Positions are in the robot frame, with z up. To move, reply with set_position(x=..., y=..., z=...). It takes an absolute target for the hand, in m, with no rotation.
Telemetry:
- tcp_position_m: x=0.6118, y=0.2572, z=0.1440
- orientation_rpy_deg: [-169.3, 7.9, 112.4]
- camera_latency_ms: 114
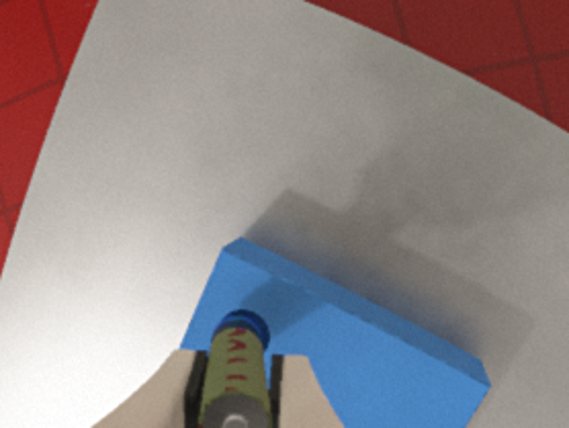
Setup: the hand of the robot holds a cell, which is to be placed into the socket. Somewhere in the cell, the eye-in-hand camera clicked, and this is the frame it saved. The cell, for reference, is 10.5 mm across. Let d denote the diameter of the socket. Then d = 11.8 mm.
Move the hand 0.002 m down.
set_position(x=0.6118, y=0.2572, z=0.1420)
